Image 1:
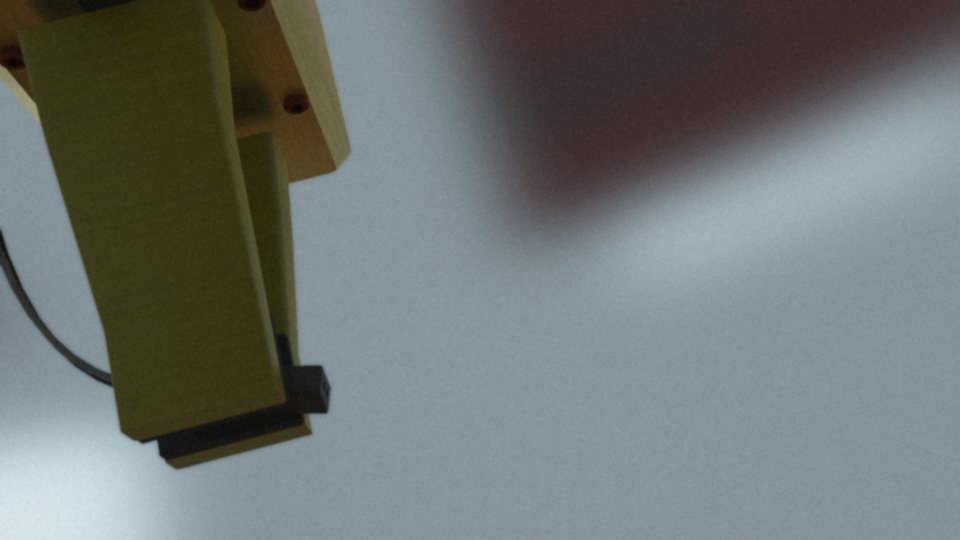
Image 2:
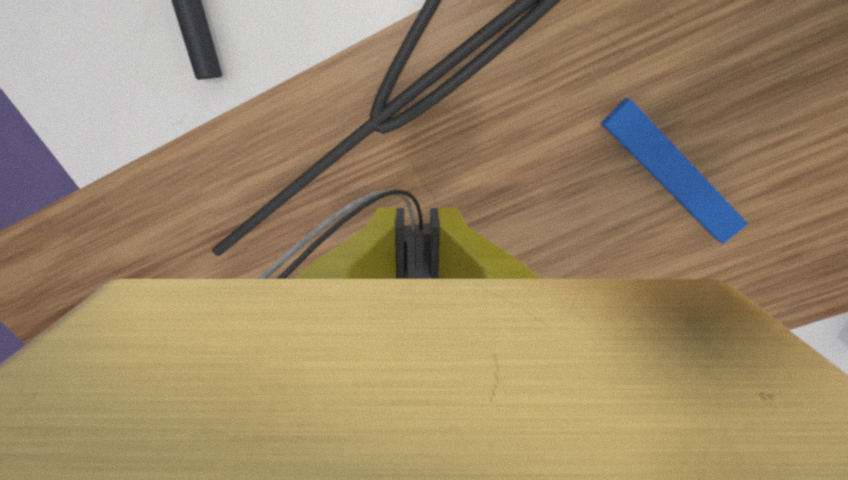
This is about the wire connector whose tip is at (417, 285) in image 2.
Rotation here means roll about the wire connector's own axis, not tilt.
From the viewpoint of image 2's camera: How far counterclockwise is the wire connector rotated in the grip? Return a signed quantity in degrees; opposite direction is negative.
10.6
